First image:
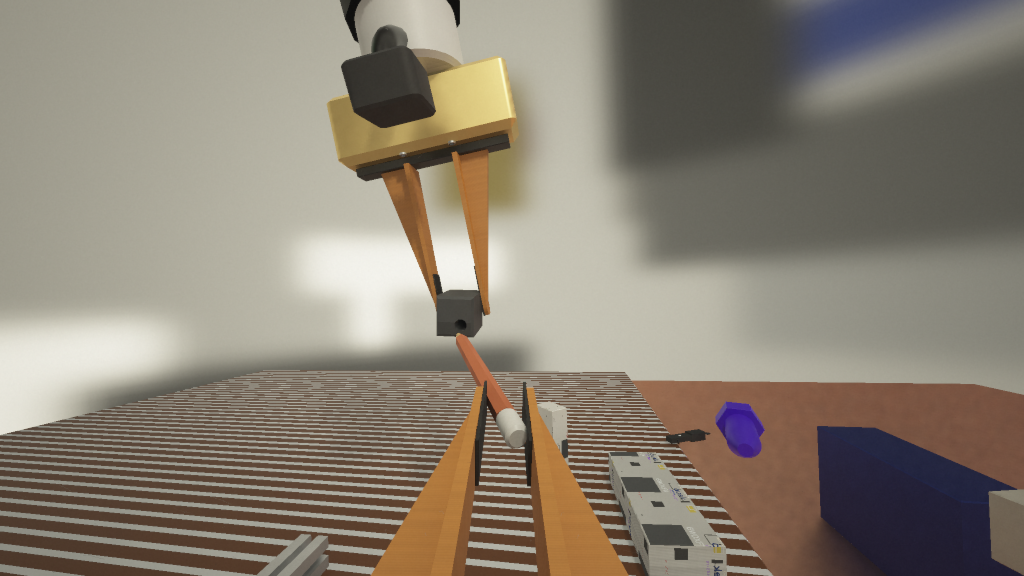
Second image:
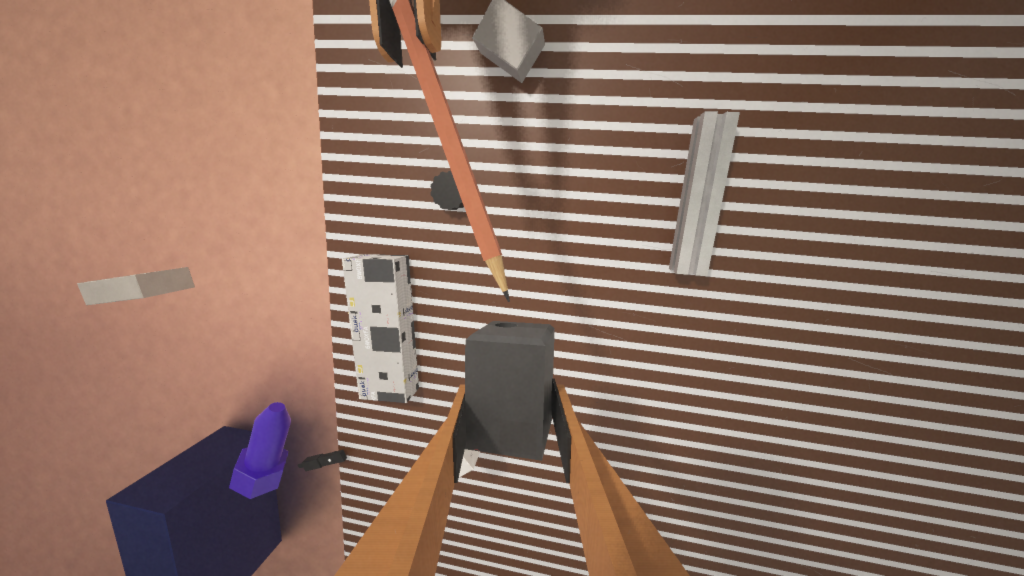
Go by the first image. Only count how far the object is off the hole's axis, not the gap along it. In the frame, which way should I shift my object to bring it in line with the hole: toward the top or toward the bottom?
top

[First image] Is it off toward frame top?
No

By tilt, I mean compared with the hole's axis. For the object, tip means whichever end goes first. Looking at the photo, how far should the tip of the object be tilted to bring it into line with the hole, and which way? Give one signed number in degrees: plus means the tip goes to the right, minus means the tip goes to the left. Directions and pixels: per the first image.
21°

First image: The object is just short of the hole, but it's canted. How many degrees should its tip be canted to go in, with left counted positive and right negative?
-21°
